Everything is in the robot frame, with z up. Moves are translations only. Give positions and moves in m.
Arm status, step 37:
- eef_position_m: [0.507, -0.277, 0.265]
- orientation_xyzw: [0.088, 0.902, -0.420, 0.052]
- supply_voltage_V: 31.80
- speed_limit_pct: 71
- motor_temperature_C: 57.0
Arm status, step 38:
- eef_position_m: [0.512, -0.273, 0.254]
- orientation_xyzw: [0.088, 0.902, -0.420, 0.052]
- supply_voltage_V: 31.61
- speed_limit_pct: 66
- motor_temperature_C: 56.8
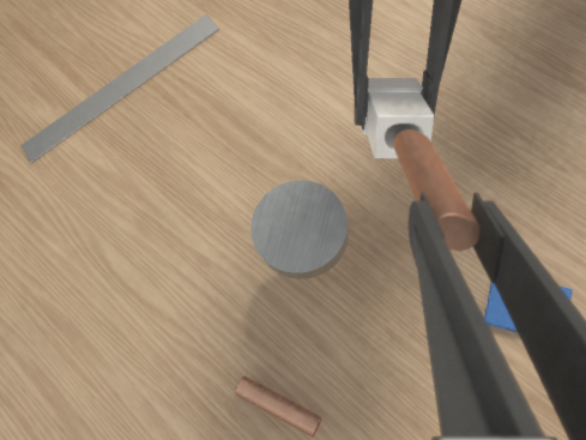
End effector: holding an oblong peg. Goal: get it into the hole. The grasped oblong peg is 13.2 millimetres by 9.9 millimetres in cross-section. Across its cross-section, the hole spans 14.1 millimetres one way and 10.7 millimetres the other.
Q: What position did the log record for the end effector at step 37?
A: [0.507, -0.277, 0.265]
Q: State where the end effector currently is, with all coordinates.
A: [0.512, -0.273, 0.254]
